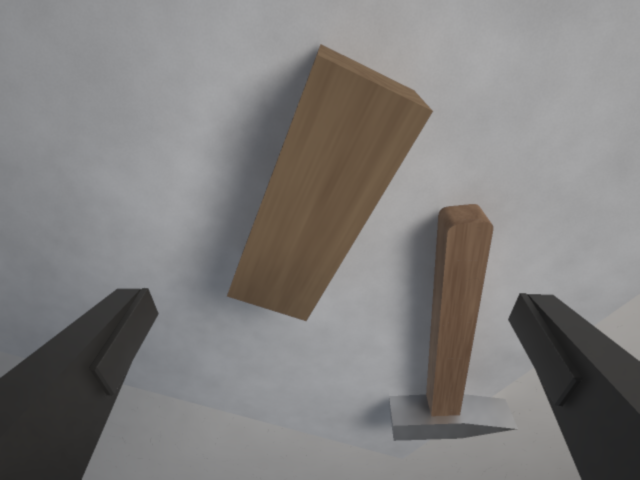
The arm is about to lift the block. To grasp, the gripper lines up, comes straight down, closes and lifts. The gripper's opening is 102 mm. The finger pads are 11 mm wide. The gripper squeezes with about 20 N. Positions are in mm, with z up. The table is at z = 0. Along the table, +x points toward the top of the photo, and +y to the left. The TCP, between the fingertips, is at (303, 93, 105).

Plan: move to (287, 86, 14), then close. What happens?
It's held firmly, and lifts cleanly.
